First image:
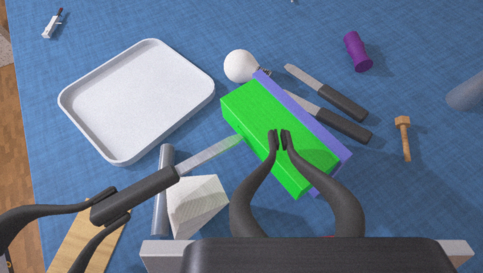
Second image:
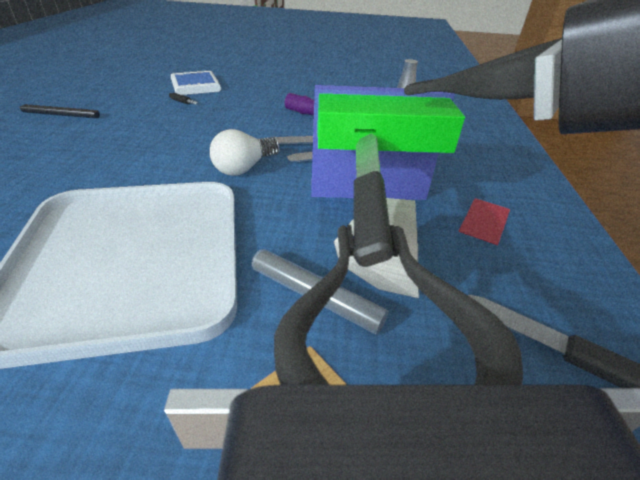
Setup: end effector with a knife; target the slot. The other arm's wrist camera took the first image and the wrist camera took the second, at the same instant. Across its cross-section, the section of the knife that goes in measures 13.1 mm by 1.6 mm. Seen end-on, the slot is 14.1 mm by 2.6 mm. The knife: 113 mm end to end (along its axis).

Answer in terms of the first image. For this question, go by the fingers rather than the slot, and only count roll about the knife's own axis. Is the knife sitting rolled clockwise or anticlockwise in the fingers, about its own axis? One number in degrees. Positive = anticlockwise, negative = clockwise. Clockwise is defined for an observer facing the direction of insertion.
30
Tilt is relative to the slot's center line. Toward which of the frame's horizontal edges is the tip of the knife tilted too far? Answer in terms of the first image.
Toward the bottom edge
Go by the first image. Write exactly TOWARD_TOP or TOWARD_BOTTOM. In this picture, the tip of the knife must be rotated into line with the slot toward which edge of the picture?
TOWARD_TOP
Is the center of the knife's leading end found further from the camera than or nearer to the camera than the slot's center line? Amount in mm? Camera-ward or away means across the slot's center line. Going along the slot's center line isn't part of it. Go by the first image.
2.3 mm further
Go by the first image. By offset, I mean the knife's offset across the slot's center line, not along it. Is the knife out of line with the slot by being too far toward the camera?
No
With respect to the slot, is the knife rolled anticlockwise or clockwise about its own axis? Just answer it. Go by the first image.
Anticlockwise
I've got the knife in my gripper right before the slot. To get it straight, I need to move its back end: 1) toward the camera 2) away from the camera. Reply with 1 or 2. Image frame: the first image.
1
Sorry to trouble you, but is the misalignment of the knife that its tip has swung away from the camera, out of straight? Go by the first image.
No
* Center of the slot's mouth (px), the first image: (243, 132)
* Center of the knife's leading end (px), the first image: (241, 135)
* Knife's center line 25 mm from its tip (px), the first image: (212, 151)
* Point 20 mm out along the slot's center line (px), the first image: (221, 146)
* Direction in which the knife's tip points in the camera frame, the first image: [0.85, -0.47, 0.25]
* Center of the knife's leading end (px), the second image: (365, 136)
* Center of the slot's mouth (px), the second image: (365, 130)
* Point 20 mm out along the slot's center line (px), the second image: (369, 145)
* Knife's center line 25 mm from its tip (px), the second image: (367, 154)
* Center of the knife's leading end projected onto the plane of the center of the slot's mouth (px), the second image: (365, 134)
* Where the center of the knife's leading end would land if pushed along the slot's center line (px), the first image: (243, 134)
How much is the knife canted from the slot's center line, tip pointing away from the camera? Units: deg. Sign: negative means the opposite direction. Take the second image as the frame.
2
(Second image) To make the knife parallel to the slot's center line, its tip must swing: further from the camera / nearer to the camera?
Nearer
